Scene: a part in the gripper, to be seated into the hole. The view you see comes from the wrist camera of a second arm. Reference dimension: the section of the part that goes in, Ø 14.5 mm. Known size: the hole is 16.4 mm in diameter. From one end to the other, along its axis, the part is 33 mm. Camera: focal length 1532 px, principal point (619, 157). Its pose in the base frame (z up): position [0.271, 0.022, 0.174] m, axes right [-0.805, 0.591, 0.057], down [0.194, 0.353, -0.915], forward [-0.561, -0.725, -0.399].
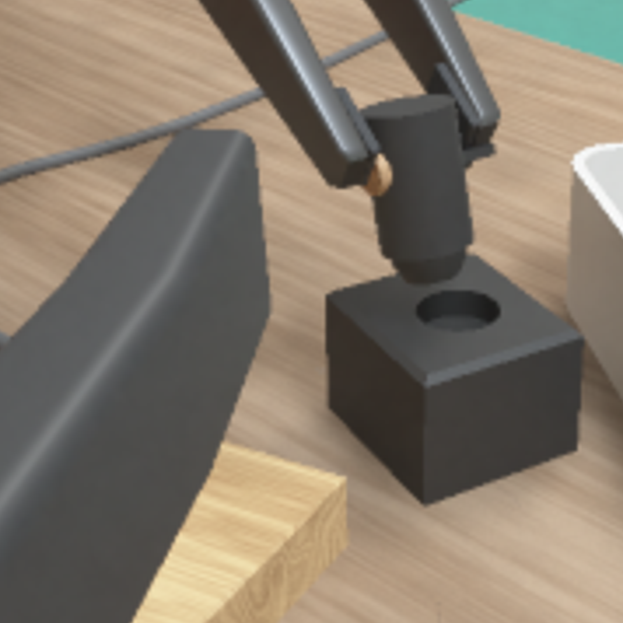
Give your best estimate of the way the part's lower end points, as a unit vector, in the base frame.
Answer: [-0.04, 0.23, -0.97]

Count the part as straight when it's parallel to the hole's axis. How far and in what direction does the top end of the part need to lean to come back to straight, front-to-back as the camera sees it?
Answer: 10° toward the camera

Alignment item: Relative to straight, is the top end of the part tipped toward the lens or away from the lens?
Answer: The top end is tipped 10° away from the lens.

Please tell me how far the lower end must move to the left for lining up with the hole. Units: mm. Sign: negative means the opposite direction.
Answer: -5

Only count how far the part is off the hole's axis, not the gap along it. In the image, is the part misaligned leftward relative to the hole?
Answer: Yes

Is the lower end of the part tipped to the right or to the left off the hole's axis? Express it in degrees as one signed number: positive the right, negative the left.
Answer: 9

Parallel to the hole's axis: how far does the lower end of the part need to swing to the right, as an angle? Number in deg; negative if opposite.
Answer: -9

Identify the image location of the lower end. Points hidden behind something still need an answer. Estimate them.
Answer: (432, 275)

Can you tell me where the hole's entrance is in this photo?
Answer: (458, 310)

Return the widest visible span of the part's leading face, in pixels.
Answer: 56

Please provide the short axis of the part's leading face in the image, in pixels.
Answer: 17

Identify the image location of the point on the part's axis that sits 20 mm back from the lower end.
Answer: (416, 173)

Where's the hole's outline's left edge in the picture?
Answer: (415, 310)

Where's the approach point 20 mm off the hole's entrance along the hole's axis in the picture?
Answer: (459, 216)

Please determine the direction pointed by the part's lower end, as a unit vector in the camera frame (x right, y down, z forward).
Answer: [0.11, 0.96, 0.25]

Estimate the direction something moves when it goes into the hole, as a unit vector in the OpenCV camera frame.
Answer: [-0.06, 0.92, 0.40]

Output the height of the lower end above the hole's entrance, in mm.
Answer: 8

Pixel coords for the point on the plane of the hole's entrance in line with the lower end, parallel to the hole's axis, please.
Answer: (431, 314)

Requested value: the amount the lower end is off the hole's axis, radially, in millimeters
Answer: 5
